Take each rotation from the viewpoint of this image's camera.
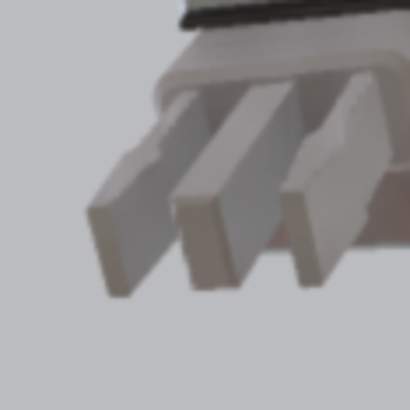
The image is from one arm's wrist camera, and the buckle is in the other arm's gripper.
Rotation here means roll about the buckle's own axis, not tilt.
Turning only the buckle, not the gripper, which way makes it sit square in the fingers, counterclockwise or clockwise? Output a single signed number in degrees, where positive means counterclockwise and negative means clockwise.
-2

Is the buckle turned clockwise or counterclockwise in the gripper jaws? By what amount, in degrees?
counterclockwise, 2°
